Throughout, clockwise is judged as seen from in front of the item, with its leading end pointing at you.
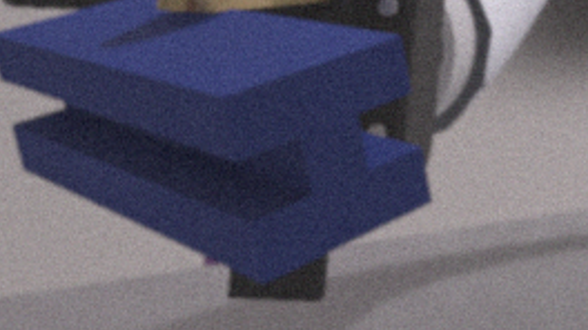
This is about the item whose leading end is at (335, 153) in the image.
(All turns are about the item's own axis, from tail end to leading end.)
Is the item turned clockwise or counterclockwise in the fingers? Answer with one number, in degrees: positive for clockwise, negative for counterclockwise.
-17
